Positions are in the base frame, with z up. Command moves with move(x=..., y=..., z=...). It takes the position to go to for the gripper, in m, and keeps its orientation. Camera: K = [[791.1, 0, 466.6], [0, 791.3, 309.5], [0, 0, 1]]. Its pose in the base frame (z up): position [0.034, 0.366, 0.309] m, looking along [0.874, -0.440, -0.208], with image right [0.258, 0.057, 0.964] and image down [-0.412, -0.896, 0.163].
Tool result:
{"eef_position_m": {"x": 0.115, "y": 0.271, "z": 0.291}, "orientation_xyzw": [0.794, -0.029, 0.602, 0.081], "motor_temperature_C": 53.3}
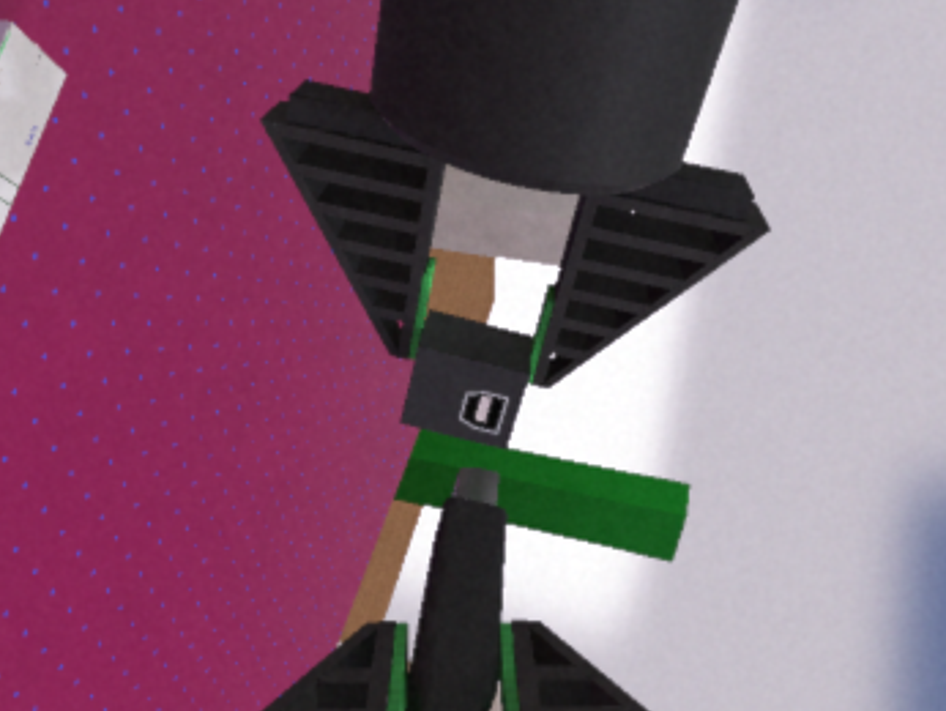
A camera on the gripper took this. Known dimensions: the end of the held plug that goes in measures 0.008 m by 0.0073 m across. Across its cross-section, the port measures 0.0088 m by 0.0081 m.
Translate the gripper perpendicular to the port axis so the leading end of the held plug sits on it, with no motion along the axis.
move(x=0.115, y=0.271, z=0.291)
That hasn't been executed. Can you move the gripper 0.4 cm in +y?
move(x=0.115, y=0.275, z=0.291)
